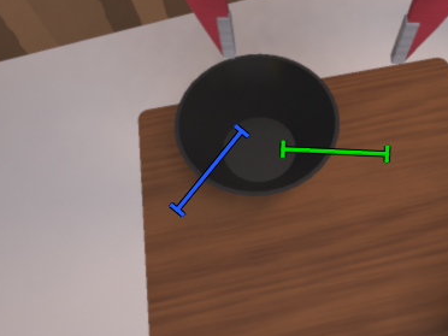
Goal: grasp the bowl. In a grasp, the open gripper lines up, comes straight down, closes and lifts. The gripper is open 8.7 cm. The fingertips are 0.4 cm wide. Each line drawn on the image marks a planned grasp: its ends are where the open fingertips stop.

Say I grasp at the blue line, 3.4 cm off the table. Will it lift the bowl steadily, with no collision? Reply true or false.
false
